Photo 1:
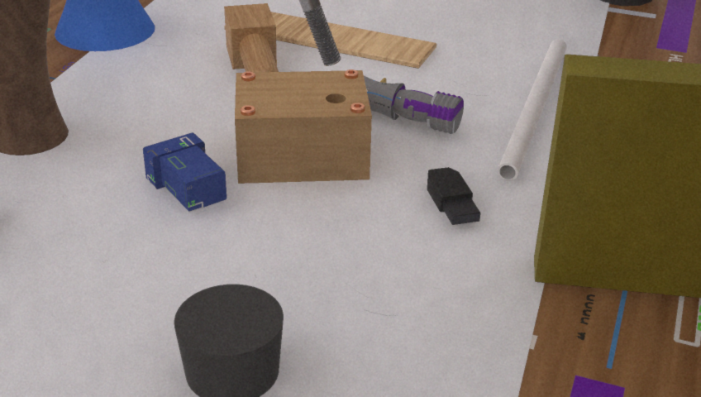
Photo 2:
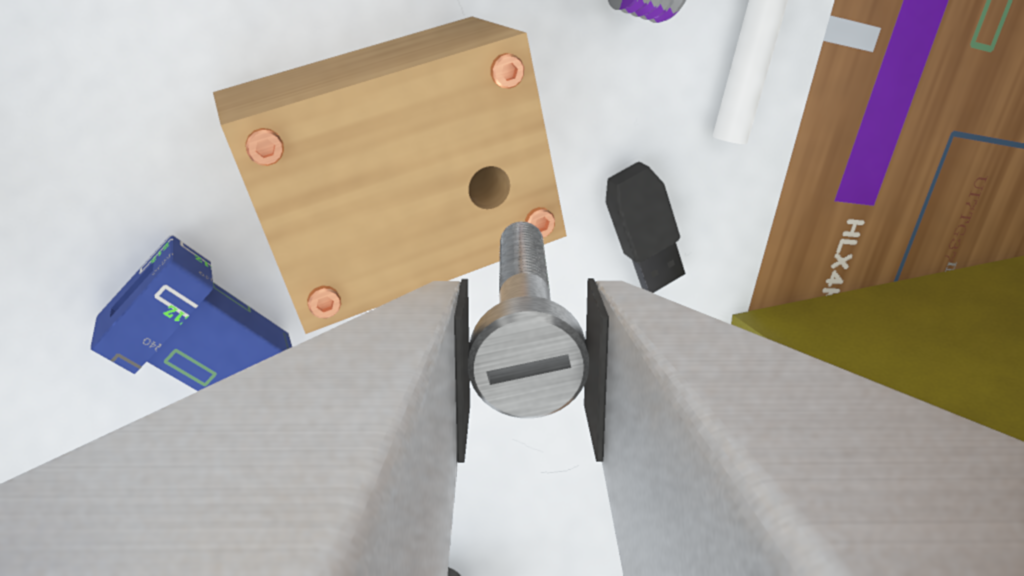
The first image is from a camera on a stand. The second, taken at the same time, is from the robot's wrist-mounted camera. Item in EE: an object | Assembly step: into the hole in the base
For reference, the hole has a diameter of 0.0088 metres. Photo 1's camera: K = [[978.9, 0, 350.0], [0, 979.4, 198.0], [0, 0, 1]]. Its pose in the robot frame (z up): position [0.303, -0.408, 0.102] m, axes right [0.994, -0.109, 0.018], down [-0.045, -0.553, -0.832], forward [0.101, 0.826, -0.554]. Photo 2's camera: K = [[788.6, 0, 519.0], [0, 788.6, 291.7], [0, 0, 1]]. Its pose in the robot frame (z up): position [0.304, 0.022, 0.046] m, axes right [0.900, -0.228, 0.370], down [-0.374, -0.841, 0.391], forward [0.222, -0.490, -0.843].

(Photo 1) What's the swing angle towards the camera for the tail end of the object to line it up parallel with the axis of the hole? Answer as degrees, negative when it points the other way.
+5

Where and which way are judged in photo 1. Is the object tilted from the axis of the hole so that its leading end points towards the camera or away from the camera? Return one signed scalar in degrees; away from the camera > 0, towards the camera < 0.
-5

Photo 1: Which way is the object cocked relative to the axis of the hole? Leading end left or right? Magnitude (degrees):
Right, 20°

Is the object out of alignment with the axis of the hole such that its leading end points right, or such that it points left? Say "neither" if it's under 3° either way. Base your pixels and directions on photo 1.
Right

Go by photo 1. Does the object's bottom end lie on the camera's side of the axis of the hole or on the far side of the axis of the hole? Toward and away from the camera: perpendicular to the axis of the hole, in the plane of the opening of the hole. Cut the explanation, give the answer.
Camera's side

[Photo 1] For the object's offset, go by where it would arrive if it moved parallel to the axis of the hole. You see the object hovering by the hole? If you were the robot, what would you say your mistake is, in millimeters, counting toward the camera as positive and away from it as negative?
+4 mm

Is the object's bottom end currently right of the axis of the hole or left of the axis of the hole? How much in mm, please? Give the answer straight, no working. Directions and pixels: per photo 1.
Left, 1 mm

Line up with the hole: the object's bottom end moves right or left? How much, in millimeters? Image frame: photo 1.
Right, 1 mm
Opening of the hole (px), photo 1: (335, 98)
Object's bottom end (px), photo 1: (332, 61)
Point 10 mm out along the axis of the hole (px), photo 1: (336, 77)
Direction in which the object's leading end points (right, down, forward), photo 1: [0.33, 0.83, 0.46]
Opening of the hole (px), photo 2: (489, 187)
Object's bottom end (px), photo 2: (521, 241)
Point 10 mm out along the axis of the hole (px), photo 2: (507, 202)
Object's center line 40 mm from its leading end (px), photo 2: (527, 342)
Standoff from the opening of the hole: 19 mm
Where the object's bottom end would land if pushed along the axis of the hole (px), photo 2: (485, 208)
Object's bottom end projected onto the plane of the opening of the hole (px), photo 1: (332, 102)

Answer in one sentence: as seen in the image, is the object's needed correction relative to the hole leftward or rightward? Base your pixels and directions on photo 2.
Its needed correction is rightward.

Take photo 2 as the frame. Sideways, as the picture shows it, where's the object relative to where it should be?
Too far left
